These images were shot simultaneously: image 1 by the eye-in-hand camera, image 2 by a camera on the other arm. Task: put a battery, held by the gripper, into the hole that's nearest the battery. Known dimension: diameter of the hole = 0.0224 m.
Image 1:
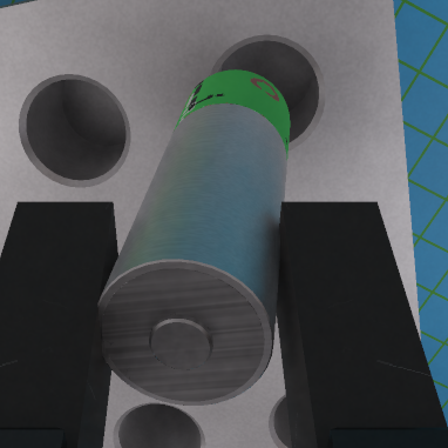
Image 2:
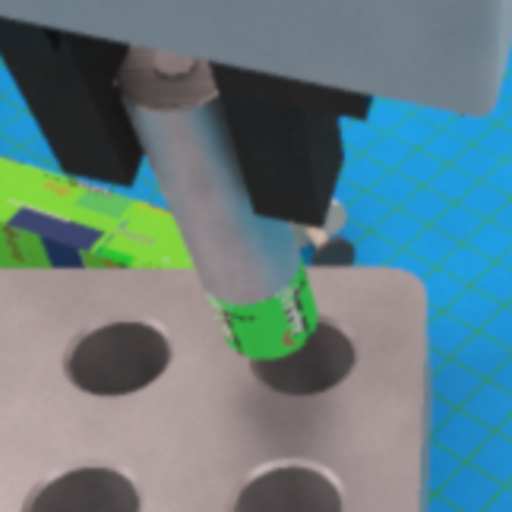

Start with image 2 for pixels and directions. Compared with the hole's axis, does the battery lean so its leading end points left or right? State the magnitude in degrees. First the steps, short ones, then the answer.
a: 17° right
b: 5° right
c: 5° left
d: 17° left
Leading end at [270, 320]
50 mm back along its center line: [209, 153]
If it were straight, that would be at [229, 131]
The difference has a component of 23.7 px left
At about 5.58 px/mm, that's 23.7 / 5.58 = 4.2 mm
Its tail end leans asin(4.2 / 50) = 5° that way, so its leading end points right
=> b

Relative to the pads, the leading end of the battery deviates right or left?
right

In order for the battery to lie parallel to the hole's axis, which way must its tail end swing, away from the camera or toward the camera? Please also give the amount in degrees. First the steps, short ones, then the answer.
Leading end at [270, 320]
50 mm back along its center line: [209, 153]
If it were straight, that would be at [229, 131]
The difference has a component of 16.8 px toward the camera
At about 3.51 px/mm, that's 16.8 / 3.51 = 4.8 mm
Its tail end leans asin(4.8 / 50) = 6° that way, so its leading end points away from the camera
=> 6° away
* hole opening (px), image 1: [265, 97]
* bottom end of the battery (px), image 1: [236, 122]
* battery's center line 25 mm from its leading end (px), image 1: [222, 176]
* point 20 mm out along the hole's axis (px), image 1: [263, 120]
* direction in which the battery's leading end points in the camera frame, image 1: [0.13, -0.54, 0.83]
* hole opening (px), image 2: [304, 353]
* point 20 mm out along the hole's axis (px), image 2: [292, 290]
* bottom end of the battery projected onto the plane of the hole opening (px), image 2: [278, 358]
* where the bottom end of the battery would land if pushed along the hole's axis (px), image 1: [239, 109]

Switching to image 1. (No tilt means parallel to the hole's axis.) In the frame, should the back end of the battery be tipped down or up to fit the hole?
up

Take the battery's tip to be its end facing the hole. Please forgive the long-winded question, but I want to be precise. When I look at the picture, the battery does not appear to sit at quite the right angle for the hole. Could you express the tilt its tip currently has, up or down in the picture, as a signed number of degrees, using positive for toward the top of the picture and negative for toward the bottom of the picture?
+7°

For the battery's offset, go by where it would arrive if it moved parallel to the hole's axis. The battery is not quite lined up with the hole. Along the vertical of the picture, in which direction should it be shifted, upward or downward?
Upward
